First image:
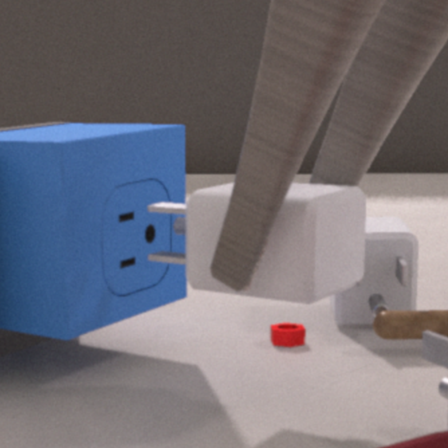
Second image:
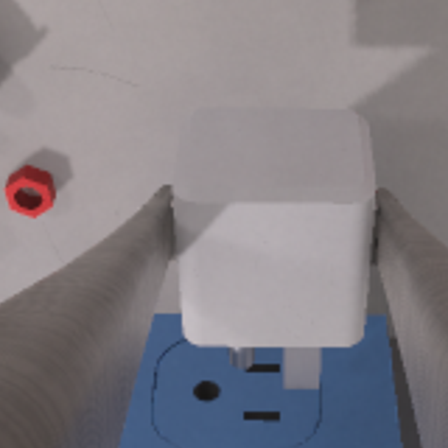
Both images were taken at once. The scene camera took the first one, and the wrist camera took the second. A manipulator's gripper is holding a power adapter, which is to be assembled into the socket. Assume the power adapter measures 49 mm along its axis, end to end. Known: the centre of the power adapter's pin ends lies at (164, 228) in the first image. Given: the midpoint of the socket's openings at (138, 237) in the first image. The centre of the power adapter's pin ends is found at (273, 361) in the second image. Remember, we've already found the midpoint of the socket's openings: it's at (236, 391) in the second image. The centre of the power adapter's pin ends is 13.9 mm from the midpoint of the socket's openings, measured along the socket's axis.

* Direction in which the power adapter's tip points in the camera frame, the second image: [-0.01, 0.83, 0.56]

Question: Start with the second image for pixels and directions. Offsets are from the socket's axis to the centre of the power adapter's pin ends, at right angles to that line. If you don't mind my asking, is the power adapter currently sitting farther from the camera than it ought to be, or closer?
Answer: closer

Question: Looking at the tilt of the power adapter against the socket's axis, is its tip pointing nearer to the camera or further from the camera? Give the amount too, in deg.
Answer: 0°

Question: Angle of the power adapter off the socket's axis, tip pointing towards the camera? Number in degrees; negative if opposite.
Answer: 0
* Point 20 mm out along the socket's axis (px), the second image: (234, 321)
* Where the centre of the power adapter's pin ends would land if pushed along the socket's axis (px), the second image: (272, 408)
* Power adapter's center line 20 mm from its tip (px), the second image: (274, 283)
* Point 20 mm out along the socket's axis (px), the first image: (199, 242)
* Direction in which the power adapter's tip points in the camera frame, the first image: [-0.77, -0.12, 0.63]
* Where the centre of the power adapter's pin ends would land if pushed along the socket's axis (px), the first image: (122, 225)

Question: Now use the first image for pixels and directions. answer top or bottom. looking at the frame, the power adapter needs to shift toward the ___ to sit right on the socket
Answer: bottom
